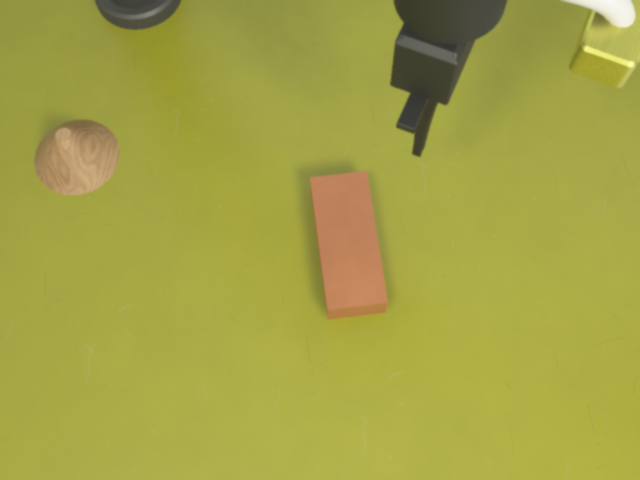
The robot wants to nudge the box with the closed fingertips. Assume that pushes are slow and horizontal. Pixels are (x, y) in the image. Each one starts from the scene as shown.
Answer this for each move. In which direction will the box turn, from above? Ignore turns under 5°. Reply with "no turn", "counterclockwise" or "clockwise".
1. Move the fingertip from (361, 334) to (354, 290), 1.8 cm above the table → no turn
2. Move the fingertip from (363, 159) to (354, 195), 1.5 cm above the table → no turn
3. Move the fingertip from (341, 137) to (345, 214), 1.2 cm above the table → no turn
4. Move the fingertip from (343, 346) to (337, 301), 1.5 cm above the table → no turn
